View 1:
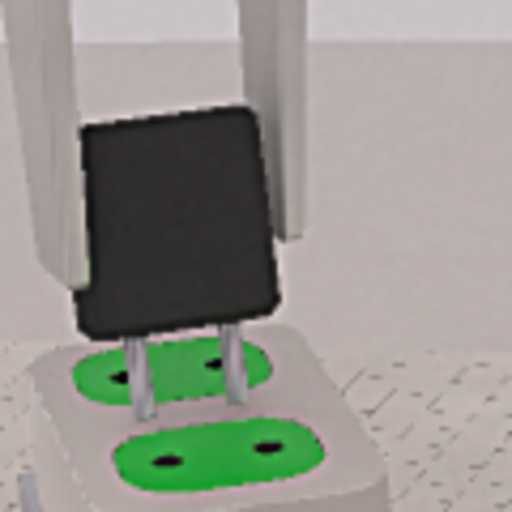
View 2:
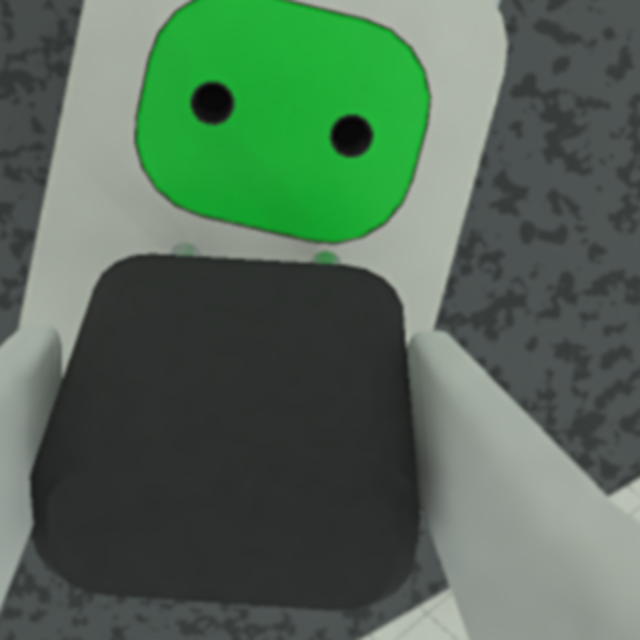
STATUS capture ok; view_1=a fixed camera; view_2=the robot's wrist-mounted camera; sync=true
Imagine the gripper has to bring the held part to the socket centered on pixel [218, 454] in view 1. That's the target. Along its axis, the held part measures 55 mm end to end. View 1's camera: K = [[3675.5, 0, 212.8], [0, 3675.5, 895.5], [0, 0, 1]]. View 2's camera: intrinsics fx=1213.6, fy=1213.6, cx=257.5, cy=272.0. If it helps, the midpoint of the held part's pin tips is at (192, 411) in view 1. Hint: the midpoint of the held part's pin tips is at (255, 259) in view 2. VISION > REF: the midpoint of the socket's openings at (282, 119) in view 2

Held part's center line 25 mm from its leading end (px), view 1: (174, 278)
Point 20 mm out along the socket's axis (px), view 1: (211, 352)
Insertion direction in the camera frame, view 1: [0.06, 0.86, 0.50]
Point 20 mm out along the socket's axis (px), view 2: (286, 135)
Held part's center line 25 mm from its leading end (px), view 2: (242, 365)
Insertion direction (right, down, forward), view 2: [0.00, -0.21, 0.98]
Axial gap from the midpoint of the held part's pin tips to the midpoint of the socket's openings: 1.2 mm
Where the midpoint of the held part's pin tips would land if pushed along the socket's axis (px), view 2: (255, 257)
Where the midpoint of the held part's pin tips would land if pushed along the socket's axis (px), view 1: (192, 417)
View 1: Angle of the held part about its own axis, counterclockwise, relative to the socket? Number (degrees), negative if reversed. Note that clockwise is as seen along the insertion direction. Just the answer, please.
11
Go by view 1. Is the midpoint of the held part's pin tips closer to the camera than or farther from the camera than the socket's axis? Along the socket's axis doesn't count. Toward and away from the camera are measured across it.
Farther
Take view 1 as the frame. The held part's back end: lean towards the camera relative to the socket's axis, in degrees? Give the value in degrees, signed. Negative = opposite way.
-18
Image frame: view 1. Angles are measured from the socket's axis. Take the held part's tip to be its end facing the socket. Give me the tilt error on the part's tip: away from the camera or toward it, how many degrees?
Toward the camera, 18°
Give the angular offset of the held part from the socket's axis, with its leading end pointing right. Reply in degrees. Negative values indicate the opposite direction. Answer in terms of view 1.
4
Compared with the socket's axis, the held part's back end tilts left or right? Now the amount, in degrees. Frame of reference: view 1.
4° left
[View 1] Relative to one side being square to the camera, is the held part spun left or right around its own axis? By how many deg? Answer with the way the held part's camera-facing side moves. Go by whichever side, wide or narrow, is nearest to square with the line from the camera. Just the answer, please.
20° right
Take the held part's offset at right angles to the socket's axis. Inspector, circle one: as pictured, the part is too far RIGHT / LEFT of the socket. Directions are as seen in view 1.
Left
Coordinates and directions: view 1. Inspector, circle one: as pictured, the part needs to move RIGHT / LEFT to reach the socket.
Right
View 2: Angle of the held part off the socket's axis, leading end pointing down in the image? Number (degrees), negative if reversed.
-18
